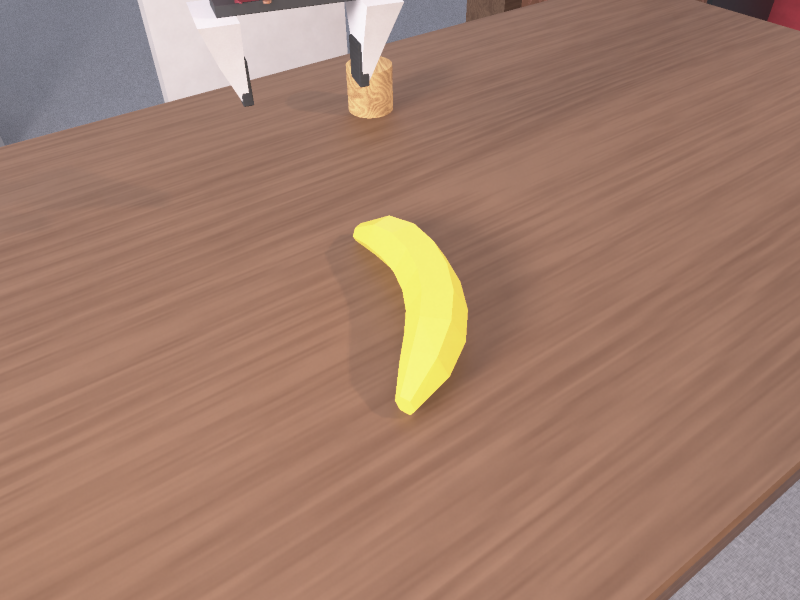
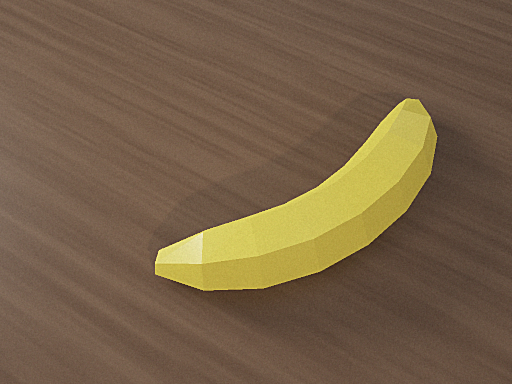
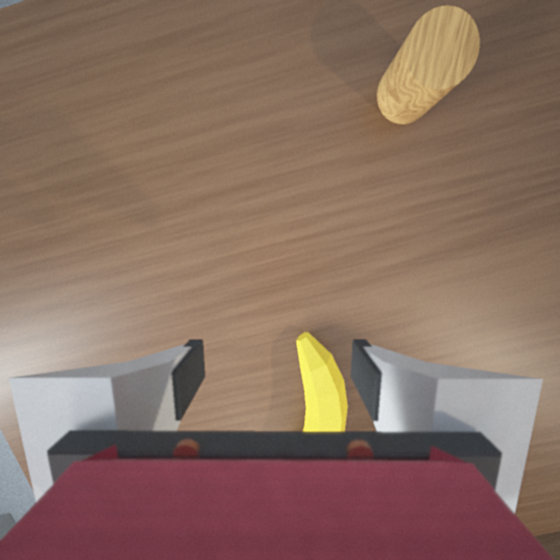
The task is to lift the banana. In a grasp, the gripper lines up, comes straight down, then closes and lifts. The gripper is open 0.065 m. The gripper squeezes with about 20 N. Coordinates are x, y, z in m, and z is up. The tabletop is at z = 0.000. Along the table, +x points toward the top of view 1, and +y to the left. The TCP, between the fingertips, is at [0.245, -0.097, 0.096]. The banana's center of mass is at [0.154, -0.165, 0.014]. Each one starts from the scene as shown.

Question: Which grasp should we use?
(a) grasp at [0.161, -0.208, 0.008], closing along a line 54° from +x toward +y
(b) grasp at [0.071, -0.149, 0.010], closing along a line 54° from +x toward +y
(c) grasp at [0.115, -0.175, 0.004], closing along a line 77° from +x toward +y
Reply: (c)

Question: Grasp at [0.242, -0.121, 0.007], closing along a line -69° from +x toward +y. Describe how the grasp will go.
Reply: The fingers miss it, and close on air.

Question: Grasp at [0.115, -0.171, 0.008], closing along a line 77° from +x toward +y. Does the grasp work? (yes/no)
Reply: yes

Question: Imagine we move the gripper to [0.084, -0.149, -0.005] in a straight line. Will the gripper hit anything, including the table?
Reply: Yes

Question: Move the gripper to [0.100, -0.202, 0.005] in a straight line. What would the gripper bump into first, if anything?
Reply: The banana
